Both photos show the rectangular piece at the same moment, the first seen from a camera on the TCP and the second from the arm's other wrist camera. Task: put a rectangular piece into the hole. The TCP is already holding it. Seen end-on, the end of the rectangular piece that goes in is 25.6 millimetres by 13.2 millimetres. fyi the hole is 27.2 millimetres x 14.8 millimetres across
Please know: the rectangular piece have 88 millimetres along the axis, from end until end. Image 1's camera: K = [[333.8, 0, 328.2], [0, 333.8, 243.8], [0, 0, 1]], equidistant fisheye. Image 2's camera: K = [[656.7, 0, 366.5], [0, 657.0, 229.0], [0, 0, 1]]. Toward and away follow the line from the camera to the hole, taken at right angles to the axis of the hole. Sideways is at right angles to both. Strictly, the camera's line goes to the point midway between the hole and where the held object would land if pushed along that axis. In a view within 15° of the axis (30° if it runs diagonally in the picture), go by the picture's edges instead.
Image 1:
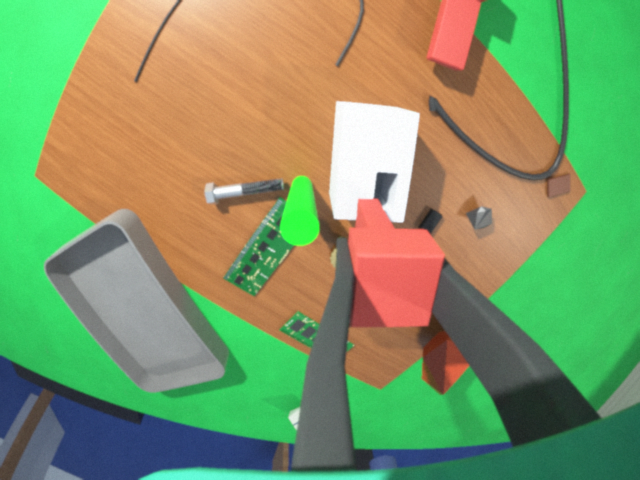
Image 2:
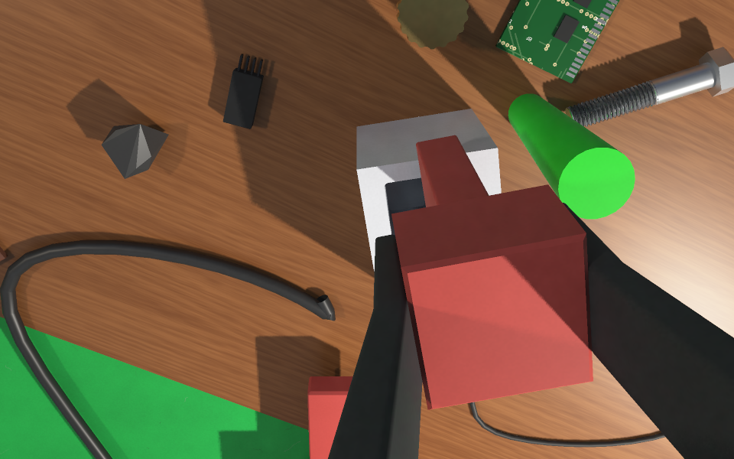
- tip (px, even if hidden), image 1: [366, 216]
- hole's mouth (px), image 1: [385, 192]
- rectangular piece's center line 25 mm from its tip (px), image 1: [372, 232]
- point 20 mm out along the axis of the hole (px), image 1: [392, 203]
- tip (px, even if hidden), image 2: [441, 174]
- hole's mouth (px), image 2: [410, 217]
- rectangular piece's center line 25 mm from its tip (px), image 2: [453, 205]
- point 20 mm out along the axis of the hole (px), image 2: [415, 242]
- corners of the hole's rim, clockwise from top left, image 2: [383, 183], [427, 176], [436, 249], [394, 255]
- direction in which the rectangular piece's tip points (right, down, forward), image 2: [-0.04, -0.43, 0.90]
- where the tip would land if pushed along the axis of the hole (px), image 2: [439, 169]
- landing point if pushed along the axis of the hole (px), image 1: [364, 213]
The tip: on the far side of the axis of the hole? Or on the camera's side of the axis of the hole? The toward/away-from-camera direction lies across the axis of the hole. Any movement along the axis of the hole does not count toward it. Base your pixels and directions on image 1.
far side
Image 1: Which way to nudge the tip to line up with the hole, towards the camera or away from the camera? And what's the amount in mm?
6.5 mm towards
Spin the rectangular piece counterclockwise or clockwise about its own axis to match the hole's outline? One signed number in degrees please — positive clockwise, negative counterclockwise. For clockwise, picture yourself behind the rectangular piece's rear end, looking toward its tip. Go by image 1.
2
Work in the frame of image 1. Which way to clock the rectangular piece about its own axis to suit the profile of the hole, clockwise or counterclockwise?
clockwise
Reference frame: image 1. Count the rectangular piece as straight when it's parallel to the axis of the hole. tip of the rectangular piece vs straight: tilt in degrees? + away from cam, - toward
+2°
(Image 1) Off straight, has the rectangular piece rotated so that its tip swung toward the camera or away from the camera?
Away from the camera
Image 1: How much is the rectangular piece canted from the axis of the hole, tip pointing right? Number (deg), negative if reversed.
0
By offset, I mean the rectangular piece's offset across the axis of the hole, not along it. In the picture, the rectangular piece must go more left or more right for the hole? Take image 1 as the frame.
More right
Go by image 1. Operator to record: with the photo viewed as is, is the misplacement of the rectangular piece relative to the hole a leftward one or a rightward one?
Leftward
